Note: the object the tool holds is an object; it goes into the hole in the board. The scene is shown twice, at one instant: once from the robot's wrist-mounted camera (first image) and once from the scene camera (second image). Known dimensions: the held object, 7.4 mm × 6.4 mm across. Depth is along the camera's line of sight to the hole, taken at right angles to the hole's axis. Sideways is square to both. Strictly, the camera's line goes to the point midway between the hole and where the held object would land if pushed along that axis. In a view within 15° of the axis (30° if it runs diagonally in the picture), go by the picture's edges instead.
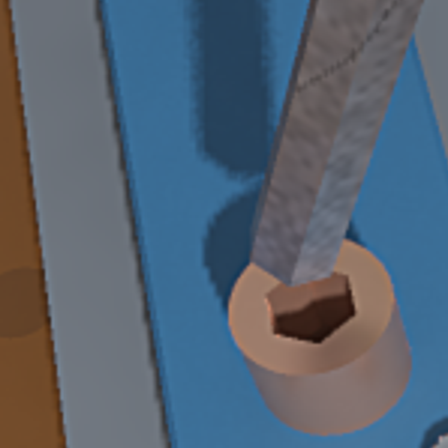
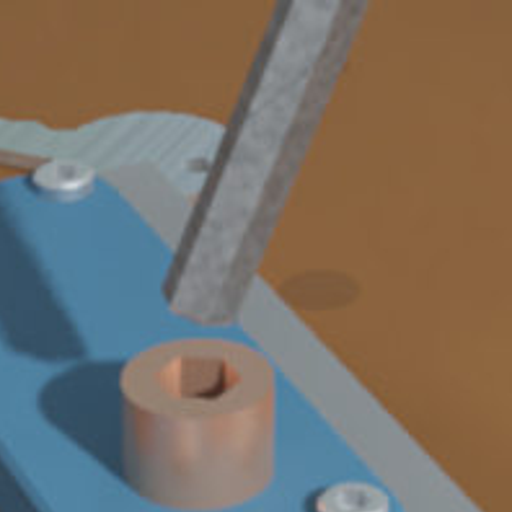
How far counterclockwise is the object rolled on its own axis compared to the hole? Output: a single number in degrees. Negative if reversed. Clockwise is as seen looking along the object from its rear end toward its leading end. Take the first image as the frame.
-12

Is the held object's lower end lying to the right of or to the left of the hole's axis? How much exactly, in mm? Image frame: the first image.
0.1 mm left

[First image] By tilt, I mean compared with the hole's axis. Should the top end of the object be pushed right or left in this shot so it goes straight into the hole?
Left.

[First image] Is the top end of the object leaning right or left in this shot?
Right.

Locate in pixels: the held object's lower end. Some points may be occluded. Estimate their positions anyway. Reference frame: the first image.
x=290, y=254

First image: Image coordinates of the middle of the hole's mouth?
x=310, y=304

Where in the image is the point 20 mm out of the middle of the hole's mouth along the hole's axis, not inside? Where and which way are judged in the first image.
x=250, y=143

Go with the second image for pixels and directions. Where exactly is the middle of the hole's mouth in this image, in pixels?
x=197, y=377

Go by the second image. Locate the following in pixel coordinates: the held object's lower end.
x=195, y=310

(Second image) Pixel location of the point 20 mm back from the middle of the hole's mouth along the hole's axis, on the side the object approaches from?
x=194, y=179

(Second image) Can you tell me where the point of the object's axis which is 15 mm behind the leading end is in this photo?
x=258, y=158

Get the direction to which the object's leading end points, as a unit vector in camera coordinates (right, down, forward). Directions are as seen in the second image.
[-0.32, 0.81, 0.49]

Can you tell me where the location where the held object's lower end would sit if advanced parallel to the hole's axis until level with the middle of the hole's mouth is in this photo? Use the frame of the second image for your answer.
x=196, y=378

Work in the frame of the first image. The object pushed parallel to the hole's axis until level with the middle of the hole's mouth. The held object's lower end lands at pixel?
x=309, y=305
